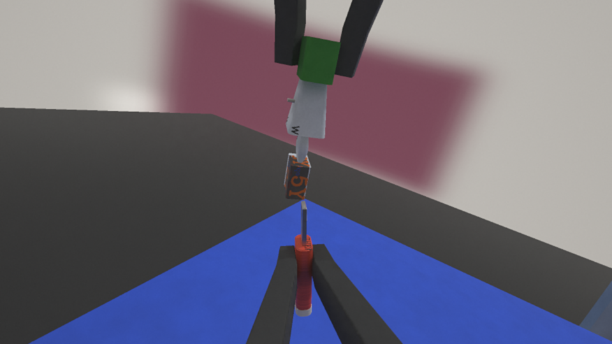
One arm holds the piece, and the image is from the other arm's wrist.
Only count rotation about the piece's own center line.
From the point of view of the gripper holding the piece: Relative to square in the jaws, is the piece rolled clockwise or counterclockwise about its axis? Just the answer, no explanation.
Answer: counterclockwise
